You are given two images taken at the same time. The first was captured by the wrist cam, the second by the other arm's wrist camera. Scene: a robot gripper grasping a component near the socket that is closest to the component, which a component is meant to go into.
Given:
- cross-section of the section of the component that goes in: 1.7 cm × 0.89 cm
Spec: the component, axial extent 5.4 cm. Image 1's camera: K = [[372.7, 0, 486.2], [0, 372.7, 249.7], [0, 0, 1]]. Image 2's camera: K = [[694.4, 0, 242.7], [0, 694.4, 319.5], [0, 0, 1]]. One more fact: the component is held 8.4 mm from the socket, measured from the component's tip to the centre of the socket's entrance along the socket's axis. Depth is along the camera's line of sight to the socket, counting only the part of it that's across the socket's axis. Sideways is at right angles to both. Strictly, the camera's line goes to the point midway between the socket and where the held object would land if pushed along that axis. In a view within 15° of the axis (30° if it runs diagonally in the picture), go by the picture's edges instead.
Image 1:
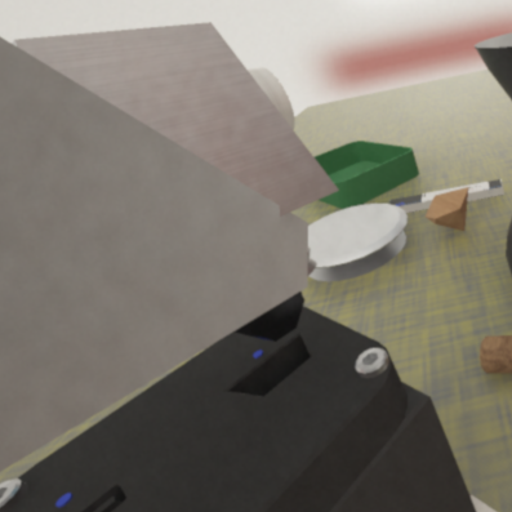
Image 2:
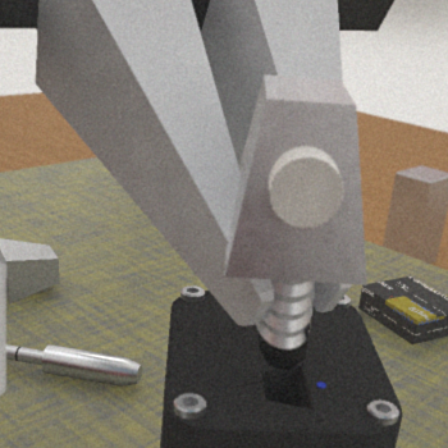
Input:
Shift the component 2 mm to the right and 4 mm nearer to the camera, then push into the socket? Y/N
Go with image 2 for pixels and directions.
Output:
No. That move goes the wrong way. Swing the component's back end 2° further from the camera, pivoting on its tip. Roll it 3° anticlockwise, as seen from its back end. Move the component 2 mm to the right and 4 mm further from the camera. Then slide it straight in.
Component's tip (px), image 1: (282, 331)
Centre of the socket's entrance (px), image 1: (276, 367)
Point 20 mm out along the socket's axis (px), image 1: (227, 297)
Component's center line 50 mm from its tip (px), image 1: (133, 69)
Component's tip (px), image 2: (277, 360)
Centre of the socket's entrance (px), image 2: (285, 384)
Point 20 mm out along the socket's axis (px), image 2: (295, 302)
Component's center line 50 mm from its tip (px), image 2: (304, 114)
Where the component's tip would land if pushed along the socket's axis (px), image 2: (273, 394)
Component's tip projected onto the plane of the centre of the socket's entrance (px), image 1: (299, 358)
